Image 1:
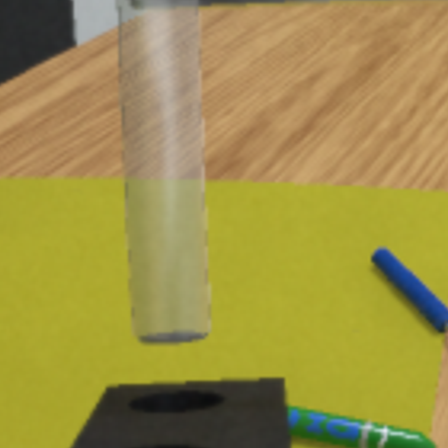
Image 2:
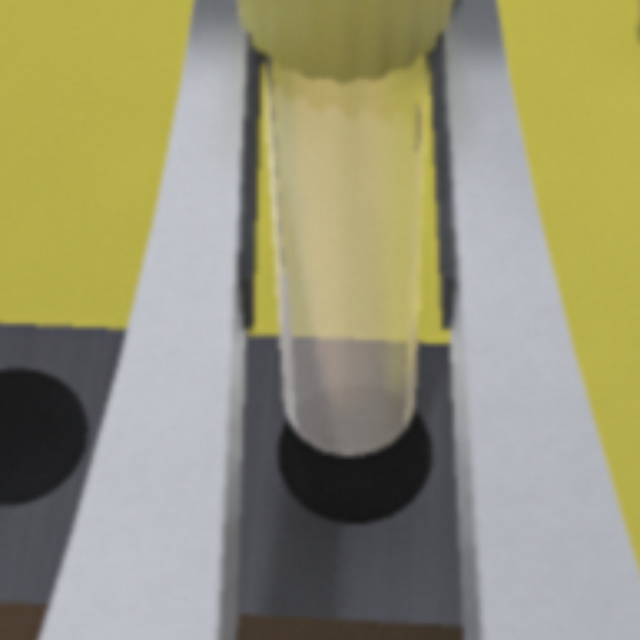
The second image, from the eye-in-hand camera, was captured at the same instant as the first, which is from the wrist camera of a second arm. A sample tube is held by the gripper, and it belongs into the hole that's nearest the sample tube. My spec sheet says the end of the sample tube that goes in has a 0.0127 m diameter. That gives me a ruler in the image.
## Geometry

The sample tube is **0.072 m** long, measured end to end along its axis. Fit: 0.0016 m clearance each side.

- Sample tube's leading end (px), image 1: (171,337)
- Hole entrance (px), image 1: (176,401)
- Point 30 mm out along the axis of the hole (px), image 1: (166,216)
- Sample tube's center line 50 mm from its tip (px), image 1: (158,23)
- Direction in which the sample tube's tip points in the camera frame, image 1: [0.02, 0.96, 0.29]
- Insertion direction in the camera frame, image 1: [0.02, 0.96, 0.29]
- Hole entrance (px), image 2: (355,452)
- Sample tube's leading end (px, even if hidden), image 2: (349,401)
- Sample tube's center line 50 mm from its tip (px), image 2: (346,91)
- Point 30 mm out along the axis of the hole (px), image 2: (354,298)
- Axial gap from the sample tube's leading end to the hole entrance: 10.6 mm
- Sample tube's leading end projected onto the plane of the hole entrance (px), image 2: (349,451)
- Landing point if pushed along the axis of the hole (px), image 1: (175,402)
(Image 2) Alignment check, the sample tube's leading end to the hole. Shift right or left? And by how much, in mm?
Right, 0.5 mm
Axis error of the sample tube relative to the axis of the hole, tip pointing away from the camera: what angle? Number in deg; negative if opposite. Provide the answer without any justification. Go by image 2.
0
